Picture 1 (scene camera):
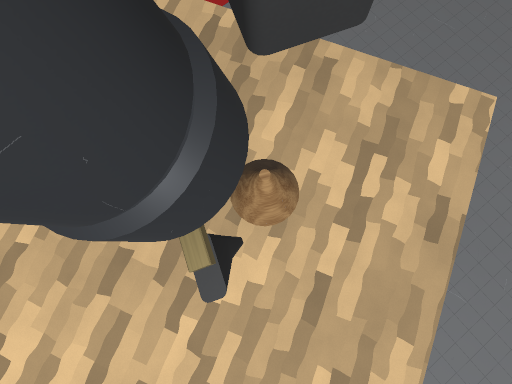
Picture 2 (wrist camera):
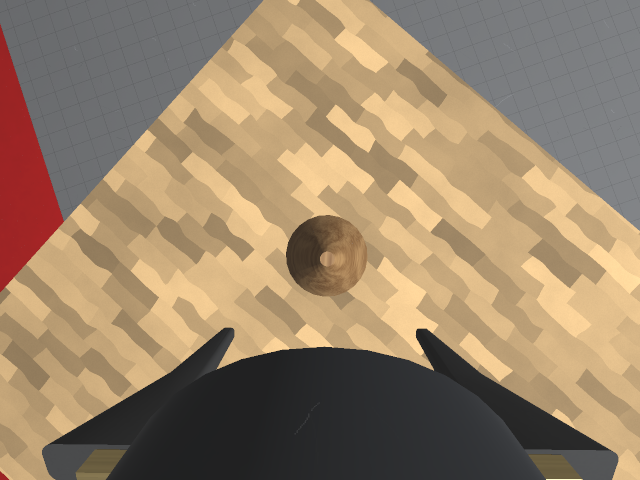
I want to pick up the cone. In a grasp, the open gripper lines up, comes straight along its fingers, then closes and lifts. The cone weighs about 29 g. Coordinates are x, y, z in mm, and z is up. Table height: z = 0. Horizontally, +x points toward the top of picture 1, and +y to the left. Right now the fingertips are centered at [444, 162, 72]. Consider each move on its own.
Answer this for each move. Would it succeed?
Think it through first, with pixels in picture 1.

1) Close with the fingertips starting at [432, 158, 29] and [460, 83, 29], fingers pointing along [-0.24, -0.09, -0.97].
Open fingertips: [228, 209] and [328, 173]
Their height above the table: 29 mm
Way in: clear.
The fingers overlap it by 21 mm from their tips.
They meet a corner or a slope.
That's too steep for friction to hold.
Answer: No

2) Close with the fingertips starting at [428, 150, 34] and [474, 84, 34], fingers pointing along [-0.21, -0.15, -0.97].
Open fingertips: [240, 214] and [327, 153]
Their height above the table: 34 mm
Way in: clear.
The fingers overlap it by 16 mm from their tips.
They only catch its edge, so the first finger pushes it aside.
Answer: No
